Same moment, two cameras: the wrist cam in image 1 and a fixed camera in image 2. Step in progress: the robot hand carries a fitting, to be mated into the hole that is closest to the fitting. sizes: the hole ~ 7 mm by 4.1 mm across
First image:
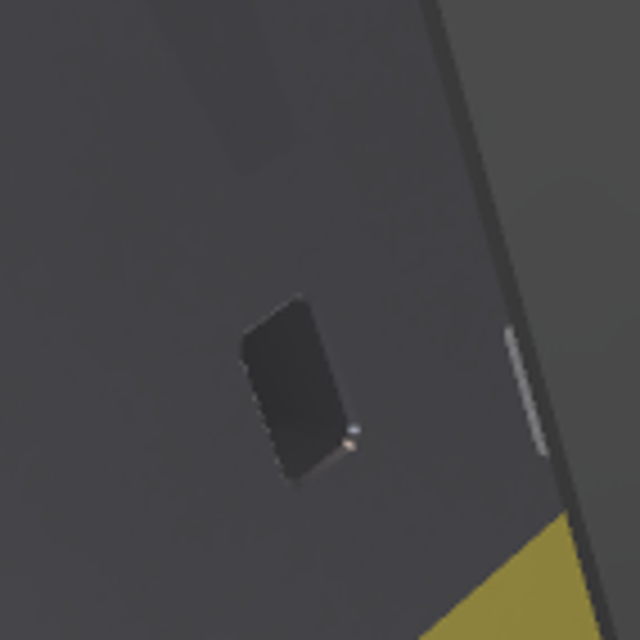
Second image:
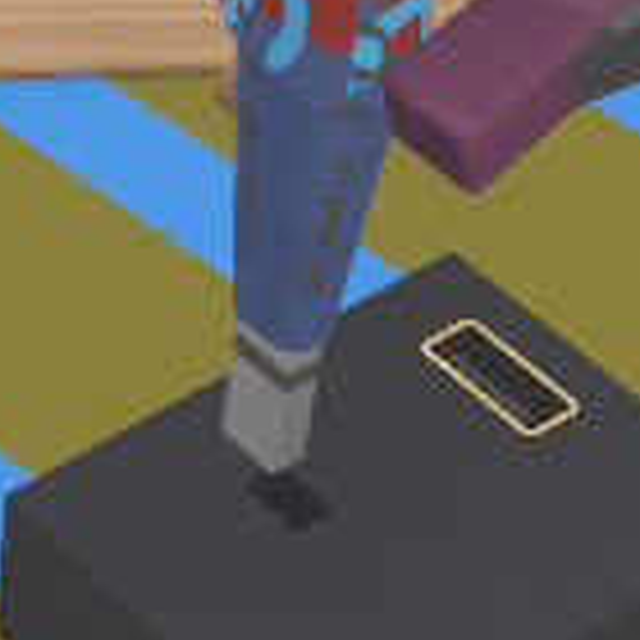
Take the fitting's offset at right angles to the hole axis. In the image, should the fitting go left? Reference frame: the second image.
No

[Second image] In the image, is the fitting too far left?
Yes

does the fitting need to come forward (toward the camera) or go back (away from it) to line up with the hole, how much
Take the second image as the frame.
back, 3.5 mm

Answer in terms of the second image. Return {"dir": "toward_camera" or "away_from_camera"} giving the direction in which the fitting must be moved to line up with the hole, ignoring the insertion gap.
{"dir": "away_from_camera"}
